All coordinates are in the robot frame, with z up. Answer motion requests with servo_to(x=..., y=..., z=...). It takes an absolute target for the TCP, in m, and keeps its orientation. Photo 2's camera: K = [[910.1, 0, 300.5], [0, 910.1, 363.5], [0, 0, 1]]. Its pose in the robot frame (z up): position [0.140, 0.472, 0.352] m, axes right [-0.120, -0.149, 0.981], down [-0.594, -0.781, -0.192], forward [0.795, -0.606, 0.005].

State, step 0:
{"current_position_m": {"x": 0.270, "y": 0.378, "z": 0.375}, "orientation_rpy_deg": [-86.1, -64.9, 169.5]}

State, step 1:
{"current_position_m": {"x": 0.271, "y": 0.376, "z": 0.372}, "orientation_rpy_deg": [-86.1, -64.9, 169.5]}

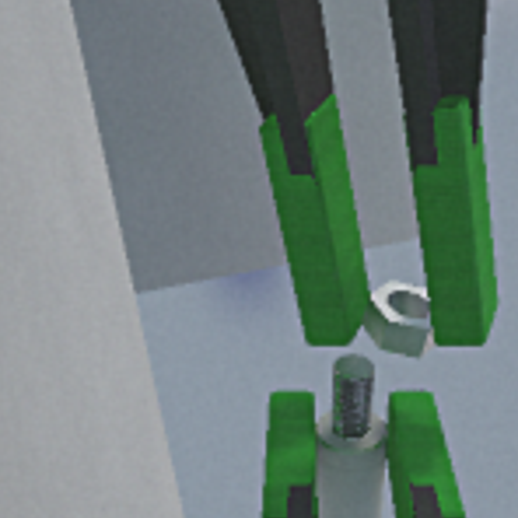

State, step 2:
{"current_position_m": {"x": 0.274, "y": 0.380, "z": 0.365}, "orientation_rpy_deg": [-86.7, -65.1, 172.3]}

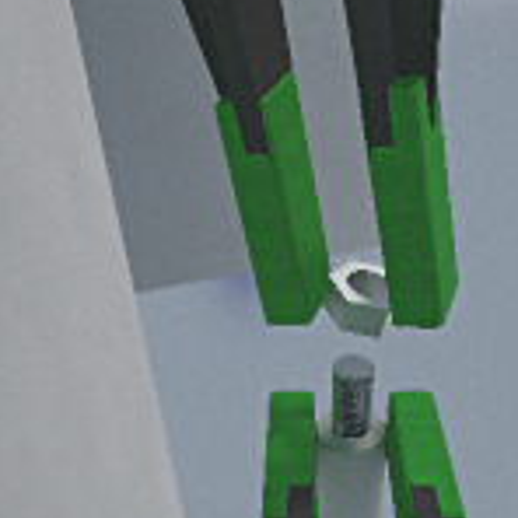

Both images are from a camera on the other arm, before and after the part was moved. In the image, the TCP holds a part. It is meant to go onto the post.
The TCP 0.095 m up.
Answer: servo_to(x=0.274, y=0.380, z=0.460)

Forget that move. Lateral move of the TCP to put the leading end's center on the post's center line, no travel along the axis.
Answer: servo_to(x=0.271, y=0.380, z=0.364)
